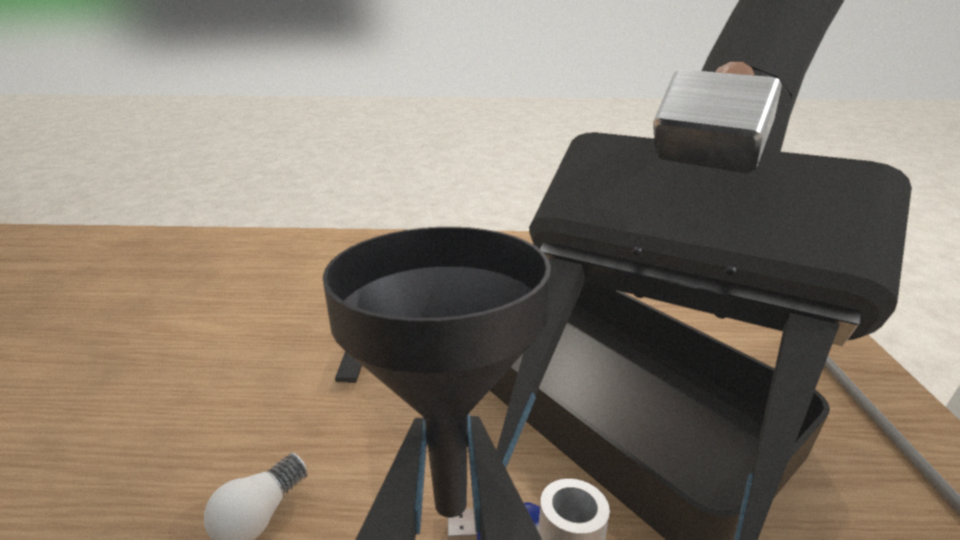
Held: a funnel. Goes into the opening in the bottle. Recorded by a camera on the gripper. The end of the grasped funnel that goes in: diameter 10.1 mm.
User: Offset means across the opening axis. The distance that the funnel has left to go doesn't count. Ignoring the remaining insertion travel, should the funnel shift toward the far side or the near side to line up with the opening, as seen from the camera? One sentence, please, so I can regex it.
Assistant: It should shift toward the far side.
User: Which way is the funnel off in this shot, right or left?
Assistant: It's off to the left.
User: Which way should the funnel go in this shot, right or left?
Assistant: It should go right.
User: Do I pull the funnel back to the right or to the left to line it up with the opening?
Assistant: right
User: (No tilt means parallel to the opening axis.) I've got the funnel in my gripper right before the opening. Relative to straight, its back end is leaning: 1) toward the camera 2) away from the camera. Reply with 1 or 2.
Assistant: 1
